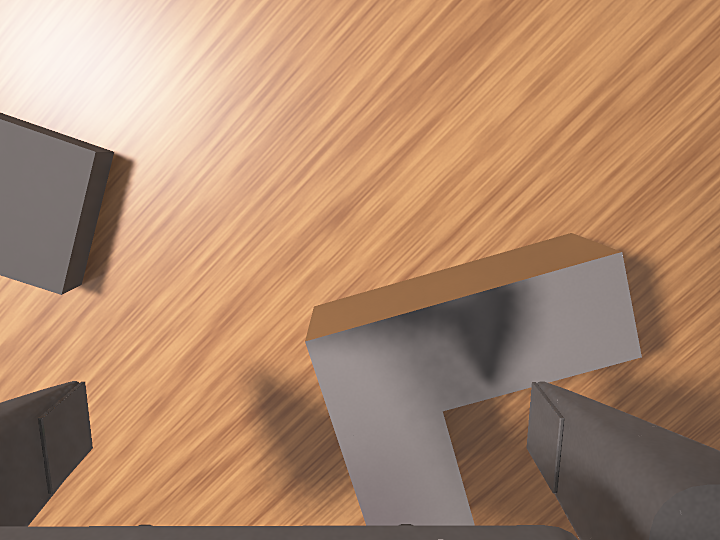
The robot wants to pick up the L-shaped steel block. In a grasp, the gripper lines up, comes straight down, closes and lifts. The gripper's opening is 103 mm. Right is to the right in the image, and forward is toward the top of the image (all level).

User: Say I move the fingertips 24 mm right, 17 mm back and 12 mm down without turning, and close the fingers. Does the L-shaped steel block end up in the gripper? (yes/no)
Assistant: no
